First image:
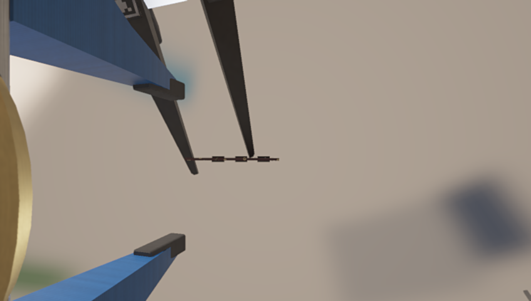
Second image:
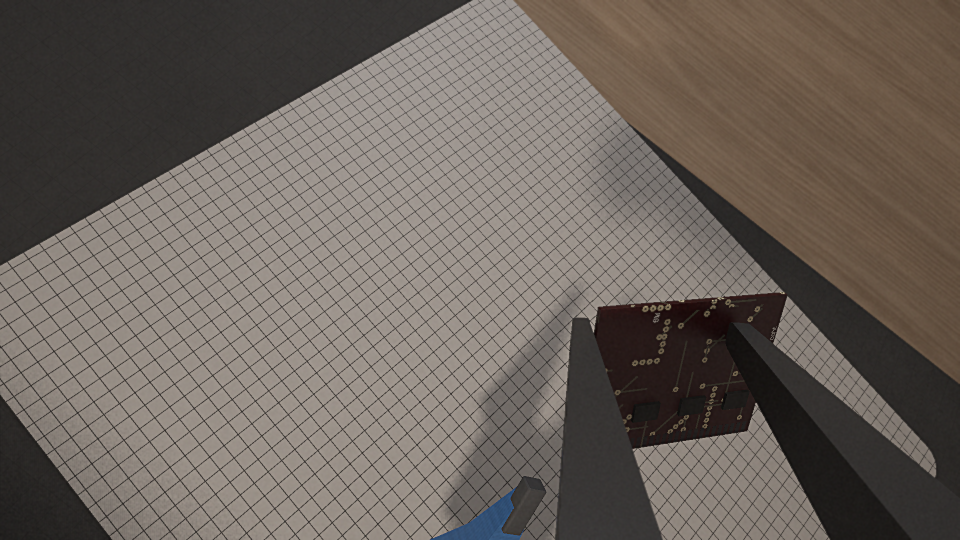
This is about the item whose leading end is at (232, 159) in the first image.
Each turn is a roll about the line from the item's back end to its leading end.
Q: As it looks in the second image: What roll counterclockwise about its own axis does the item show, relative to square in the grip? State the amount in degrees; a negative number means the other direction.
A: 17.4
